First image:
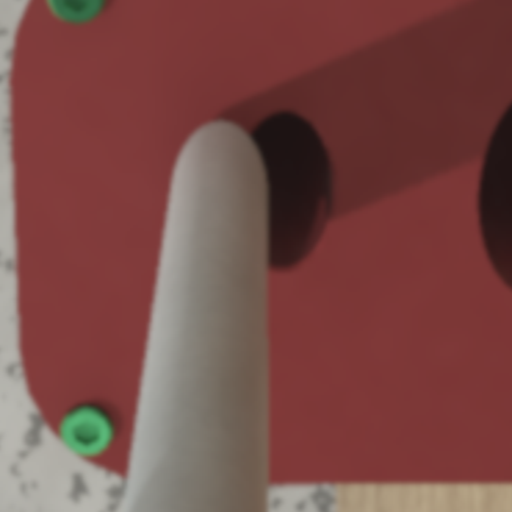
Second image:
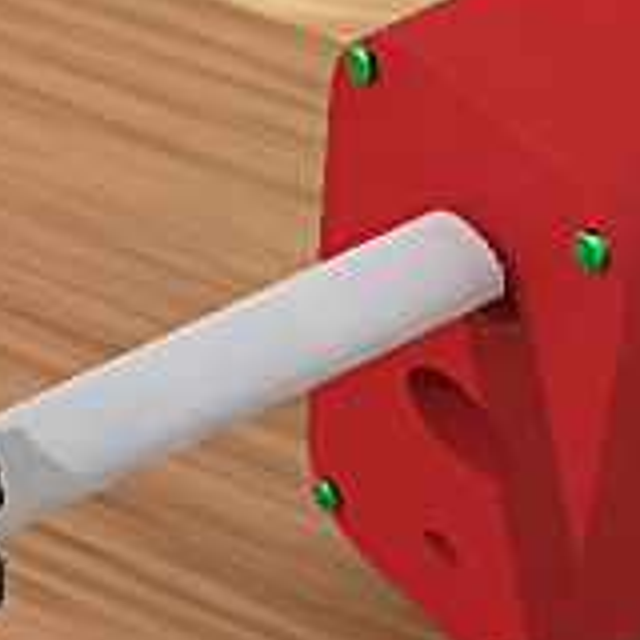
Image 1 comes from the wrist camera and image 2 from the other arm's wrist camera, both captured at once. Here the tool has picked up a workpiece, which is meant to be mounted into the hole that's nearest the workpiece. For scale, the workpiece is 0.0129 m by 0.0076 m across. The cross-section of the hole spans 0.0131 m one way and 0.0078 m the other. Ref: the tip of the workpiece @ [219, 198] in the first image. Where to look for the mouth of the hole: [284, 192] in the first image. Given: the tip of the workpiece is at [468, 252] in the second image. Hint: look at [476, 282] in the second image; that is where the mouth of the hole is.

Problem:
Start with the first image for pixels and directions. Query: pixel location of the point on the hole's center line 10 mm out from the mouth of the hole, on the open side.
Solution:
[290, 235]
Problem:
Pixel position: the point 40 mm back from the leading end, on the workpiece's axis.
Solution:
[202, 432]
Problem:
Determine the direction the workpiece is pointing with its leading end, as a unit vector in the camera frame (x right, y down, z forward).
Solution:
[0.01, -0.35, 0.94]
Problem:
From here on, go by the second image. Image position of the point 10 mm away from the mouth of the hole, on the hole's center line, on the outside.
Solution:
[404, 320]
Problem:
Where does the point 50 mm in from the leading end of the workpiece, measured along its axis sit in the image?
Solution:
[82, 436]
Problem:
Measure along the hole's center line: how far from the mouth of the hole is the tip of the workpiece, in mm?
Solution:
1.8 mm
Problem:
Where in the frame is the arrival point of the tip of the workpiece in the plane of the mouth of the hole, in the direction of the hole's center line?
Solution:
[481, 246]
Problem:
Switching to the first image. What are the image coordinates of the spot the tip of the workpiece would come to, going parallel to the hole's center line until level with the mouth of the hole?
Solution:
[219, 190]
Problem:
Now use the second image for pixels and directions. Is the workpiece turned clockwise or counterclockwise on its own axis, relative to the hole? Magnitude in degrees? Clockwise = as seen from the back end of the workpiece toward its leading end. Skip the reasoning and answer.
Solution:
Clockwise, 1°
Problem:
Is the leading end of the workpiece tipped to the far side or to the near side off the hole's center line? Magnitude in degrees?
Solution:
Far side, 1°
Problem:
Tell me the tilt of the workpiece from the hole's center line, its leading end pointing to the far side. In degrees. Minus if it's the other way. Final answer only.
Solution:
1
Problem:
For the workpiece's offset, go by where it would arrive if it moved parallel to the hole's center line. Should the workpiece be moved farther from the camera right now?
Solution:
Yes
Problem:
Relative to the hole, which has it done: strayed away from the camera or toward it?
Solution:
toward
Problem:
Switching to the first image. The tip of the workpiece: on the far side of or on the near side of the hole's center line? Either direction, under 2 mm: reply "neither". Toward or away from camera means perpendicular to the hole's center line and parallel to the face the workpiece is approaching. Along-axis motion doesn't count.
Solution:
neither
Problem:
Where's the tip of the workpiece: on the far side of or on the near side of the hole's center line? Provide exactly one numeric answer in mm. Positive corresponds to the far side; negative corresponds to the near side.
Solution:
-0.6
